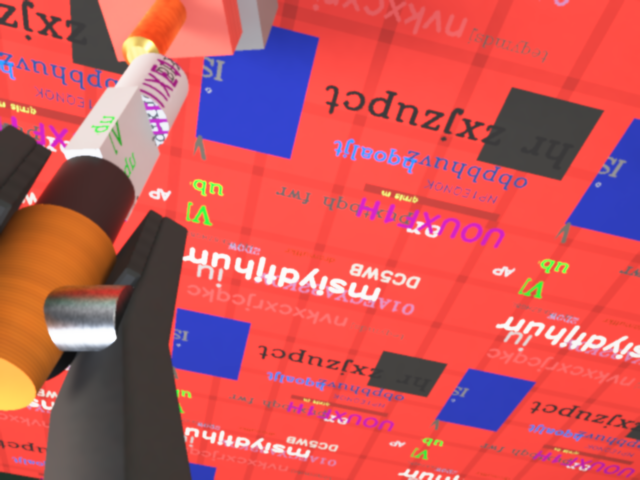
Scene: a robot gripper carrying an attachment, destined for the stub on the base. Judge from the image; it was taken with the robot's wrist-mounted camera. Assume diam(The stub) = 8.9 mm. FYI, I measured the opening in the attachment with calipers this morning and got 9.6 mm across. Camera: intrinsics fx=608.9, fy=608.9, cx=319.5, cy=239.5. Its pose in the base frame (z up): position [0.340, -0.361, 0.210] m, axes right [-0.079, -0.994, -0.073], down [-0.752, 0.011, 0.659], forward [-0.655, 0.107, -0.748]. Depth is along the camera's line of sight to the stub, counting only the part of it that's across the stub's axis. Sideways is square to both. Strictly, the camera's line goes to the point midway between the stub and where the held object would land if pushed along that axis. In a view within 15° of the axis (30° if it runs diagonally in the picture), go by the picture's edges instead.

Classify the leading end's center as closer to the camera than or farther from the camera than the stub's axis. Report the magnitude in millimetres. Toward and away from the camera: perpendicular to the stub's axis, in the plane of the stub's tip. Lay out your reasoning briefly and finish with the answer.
Leading end at (158, 81), stub at (139, 57)
Gap along the axis ≈ 14.0 mm
Pushed straight on, it lands at (175, 53)
Its miss has a component of 24.4 px closer to the camera
Scale that way ≈ 3.75 px/mm
Offset = 24.4 / 3.75 = 6.5 mm
=> 6.5 mm closer

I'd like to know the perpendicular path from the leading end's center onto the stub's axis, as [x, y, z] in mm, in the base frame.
[-0.7, 8.8, 0.0]

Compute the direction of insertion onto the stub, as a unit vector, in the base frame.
[0.00, 0.00, -1.00]

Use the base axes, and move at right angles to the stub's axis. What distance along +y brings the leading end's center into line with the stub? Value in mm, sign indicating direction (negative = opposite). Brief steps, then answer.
Move right ≈ -6.0 mm, along [-0.67, -0.74, 0.00]
Move farther from the camera ≈ 6.5 mm, along [-0.74, 0.67, 0.00]
y: -6.0 × -0.74 + 6.5 × 0.67 = 8.8 mm
=> 8.8

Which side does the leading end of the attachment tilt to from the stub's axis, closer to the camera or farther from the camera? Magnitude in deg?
0°

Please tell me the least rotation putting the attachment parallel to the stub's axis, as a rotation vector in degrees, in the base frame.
[0, 0, 0]
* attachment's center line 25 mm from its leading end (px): (121, 145)
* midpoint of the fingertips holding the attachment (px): (70, 229)
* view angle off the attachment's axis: 32°
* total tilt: 0°
